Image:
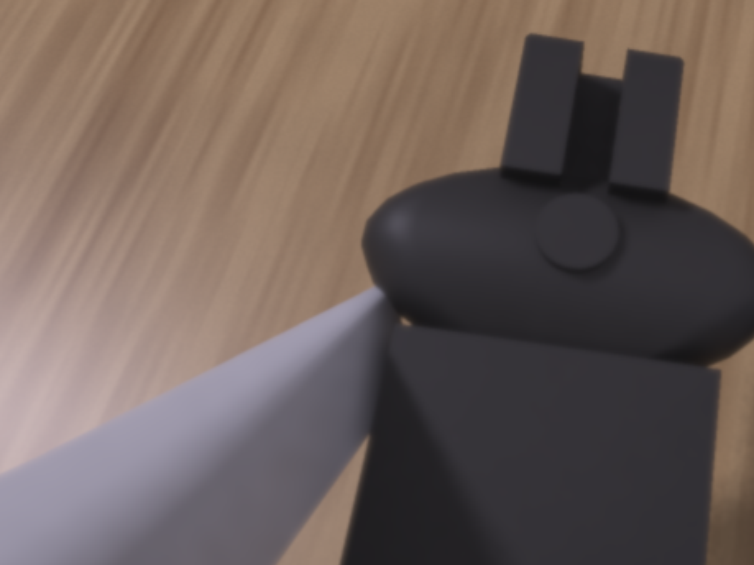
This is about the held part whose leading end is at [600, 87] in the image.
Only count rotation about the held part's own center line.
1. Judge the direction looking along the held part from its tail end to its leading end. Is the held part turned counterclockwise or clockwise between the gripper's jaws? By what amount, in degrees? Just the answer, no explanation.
6° clockwise

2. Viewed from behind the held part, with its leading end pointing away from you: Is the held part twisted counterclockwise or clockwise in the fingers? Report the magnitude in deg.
6° clockwise

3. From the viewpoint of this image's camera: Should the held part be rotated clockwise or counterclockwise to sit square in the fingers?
Counterclockwise

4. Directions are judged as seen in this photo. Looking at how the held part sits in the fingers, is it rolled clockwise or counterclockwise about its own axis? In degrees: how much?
6° clockwise
